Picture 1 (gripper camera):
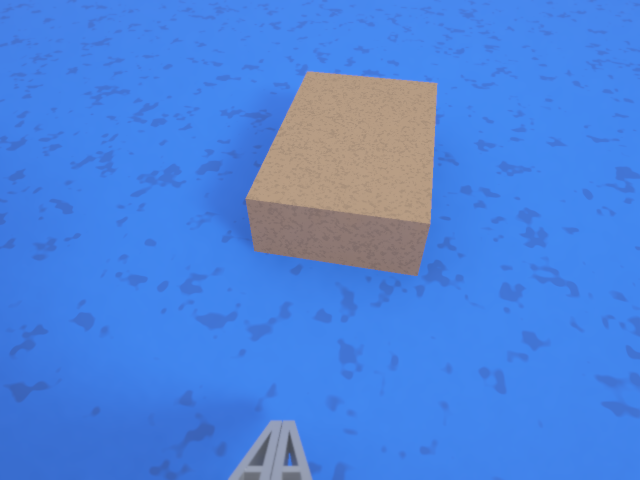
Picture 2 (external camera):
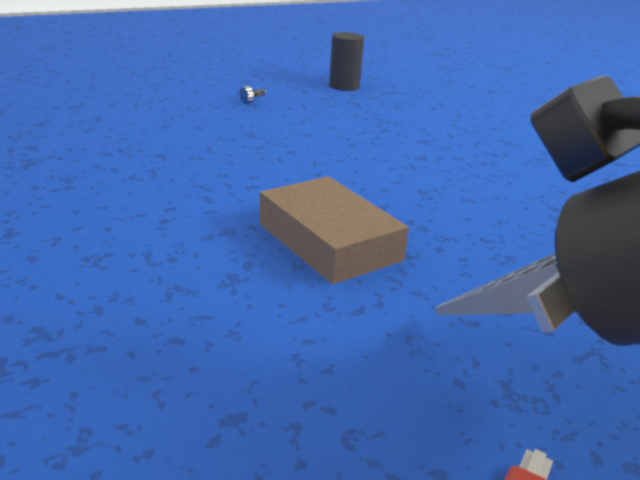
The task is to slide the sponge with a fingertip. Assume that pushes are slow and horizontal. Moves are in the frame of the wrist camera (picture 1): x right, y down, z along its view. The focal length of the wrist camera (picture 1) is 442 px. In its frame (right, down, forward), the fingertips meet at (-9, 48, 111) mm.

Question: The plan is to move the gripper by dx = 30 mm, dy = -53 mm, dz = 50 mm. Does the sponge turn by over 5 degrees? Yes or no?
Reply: Yes
